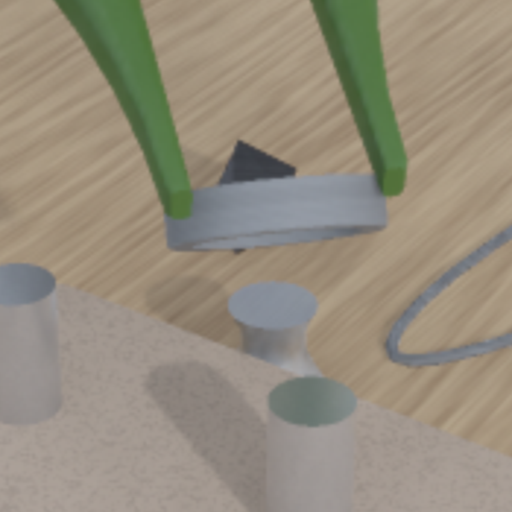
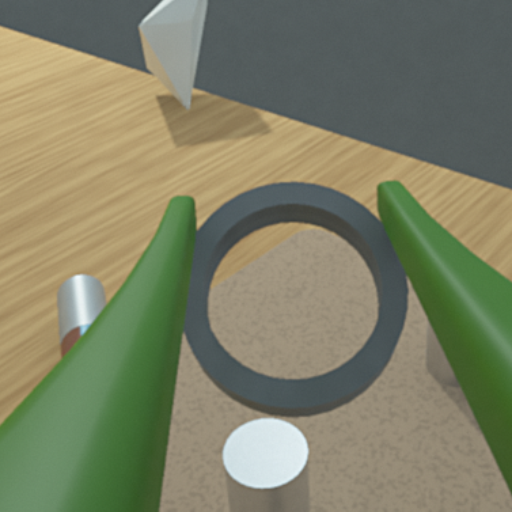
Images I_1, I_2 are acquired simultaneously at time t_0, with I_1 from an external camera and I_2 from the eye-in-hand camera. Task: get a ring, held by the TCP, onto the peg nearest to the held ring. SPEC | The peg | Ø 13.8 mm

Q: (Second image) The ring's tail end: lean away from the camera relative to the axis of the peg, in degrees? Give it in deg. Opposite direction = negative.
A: -34

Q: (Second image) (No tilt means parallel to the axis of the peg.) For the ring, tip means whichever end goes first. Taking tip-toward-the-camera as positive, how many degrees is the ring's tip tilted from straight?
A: -34 degrees

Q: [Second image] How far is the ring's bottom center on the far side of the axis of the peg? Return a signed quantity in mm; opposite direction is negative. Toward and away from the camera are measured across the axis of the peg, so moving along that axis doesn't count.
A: 0.2

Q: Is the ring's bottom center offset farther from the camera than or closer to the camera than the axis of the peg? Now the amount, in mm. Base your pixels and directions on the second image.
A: 0.2 mm farther
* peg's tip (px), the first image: (311, 401)
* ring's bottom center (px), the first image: (277, 238)
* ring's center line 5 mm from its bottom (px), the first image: (274, 205)
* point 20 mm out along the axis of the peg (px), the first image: (314, 290)
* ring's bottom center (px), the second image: (292, 302)
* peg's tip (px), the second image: (265, 451)
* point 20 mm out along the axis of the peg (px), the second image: (257, 356)
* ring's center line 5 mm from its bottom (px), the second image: (292, 291)
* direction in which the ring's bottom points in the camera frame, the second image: [0.03, 0.52, 0.86]
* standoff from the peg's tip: 29.7 mm
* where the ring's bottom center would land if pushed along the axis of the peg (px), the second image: (300, 447)
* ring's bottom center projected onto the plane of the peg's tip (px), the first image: (275, 405)
